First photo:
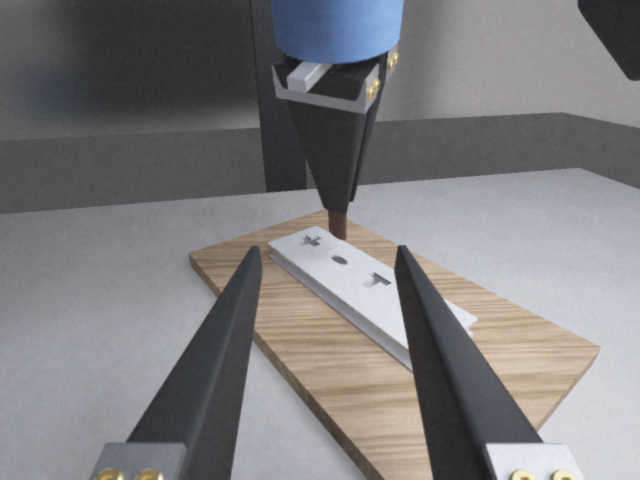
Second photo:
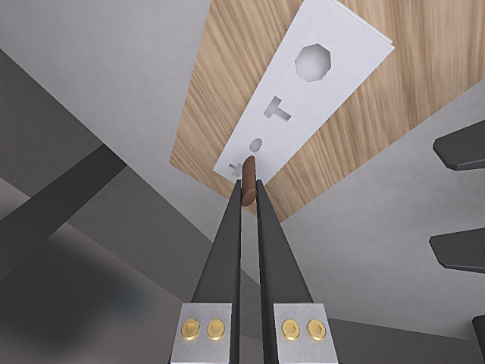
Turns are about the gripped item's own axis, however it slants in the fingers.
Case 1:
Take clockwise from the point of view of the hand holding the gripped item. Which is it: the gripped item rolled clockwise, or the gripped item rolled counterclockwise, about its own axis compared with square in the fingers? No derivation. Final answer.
Clockwise
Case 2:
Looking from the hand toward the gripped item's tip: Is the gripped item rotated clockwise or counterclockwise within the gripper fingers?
Clockwise
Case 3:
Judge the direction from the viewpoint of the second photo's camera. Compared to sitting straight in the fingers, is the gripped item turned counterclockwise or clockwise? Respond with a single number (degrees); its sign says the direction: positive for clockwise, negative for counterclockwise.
+24
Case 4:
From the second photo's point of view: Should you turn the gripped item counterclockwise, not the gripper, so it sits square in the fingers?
Yes
